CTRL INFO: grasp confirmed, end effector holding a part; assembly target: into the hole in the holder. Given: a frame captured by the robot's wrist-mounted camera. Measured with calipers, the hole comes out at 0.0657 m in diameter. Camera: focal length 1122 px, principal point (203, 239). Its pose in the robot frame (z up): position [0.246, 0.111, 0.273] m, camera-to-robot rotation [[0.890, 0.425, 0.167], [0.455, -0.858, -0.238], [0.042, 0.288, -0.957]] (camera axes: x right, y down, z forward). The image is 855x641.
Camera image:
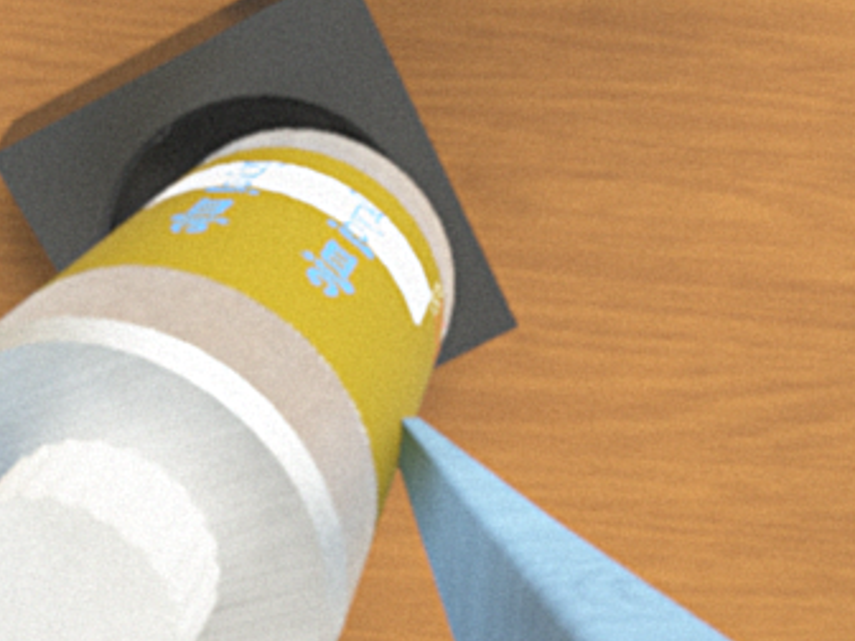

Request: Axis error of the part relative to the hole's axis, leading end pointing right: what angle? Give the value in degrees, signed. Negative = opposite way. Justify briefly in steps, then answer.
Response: Leading end at (304, 272)
50 mm back along its center line: (224, 383)
If it were straight, that would be at (346, 376)
The difference has a component of 117.7 px left
At about 6.52 px/mm, that's 117.7 / 6.52 = 18.1 mm
Its back end leans asin(18.1 / 50) = 21° that way, so its leading end points right
Answer: +21
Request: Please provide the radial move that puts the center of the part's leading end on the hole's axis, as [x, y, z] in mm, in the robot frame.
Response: [-4.0, -6.7, 0.0]
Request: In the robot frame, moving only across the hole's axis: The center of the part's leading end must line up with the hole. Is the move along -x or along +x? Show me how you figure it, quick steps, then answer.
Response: Move right ≈ -7.6 mm, along [0.69, 0.72, 0.00]
Move farther from the camera ≈ 1.7 mm, along [0.72, -0.69, 0.00]
x: -7.6 × 0.69 + 1.7 × 0.72 = -4.0 mm
Answer: -x
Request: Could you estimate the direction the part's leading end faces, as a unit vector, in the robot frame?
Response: [0.31, 0.21, -0.93]
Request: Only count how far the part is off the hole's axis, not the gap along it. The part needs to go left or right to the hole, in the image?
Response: Left
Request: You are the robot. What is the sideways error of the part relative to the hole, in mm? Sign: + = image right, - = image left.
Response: +7.6 mm
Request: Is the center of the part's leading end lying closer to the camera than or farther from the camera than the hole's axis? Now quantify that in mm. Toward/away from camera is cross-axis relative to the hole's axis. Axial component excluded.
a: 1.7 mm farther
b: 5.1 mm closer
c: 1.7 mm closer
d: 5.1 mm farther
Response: c
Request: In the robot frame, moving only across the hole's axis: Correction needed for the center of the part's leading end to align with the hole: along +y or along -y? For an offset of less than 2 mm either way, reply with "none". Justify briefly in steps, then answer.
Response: Move right ≈ -7.6 mm, along [0.69, 0.72, 0.00]
Move farther from the camera ≈ 1.7 mm, along [0.72, -0.69, 0.00]
y: -7.6 × 0.72 + 1.7 × -0.69 = -6.6 mm
Answer: -y
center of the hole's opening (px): (258, 253)
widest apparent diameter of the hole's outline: 302 px
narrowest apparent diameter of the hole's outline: 284 px
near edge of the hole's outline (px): (208, 113)
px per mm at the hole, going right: 4.6
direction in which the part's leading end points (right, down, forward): [0.33, -0.32, 0.89]
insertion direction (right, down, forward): [-0.04, -0.29, 0.96]
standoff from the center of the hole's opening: 25.8 mm
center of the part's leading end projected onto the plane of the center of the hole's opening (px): (289, 234)
